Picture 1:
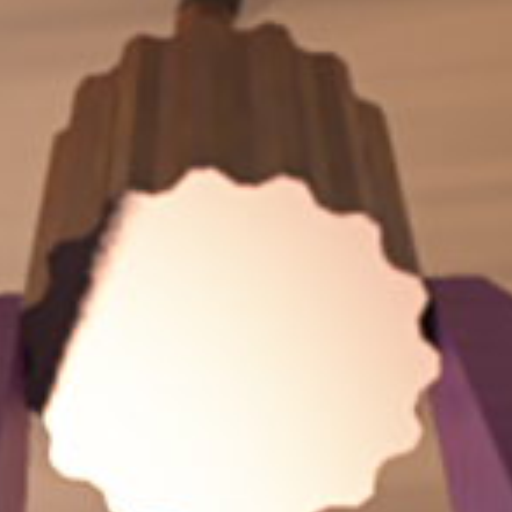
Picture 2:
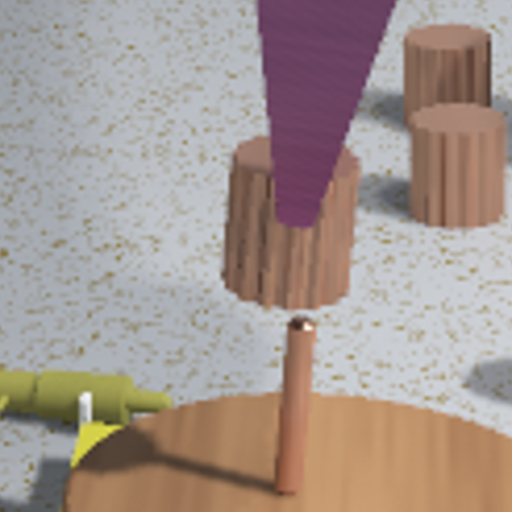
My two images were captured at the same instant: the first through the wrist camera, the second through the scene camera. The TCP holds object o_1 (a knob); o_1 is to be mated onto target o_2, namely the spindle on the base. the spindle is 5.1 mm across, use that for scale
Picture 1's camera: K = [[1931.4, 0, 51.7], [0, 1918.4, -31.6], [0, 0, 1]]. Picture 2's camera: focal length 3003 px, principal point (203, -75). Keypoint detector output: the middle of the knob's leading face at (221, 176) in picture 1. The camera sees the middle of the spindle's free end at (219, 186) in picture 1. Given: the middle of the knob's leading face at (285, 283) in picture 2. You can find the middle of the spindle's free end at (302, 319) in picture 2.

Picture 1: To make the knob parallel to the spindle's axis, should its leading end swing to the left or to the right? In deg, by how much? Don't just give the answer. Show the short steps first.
Leading end at (221, 176)
20 mm back along its center line: (224, 331)
If it were straight, that would be at (237, 328)
The difference has a component of 13.5 px to the left
At about 18.92 px/mm, that's 13.5 / 18.92 = 0.7 mm
Its rear end leans asin(0.7 / 20) = 2° that way, so its leading end points to the right
Answer: 2 degrees left

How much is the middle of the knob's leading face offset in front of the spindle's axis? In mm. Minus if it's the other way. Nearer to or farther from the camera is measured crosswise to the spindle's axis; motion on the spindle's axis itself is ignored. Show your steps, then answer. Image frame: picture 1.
Picture 1: leading end at (221, 176), spindle at (219, 186)
Picture 2: leading end at (285, 283), spindle at (302, 319)
Let g be the gap along the axis, d the offset away from picture 1's camera, and s the offset to the right in picture 1
s ≈ 0.2 mm
In picture 1 it looks -0.6 mm out along the axis: 0.41 g + 0.91 d = -0.6
In picture 2 it looks 5.7 mm out along the axis: 0.92 g + 0.4 s = 5.7
Solving: g = 6.1 mm, d = -3.4 mm
Answer: +3.4
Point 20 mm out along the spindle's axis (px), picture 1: (234, 330)
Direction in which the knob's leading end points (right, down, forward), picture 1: [0.08, -0.31, 0.95]
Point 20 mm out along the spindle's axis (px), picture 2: (311, 210)
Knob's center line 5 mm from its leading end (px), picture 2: (287, 256)
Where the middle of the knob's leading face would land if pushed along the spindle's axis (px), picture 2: (282, 316)
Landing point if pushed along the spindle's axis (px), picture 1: (217, 139)
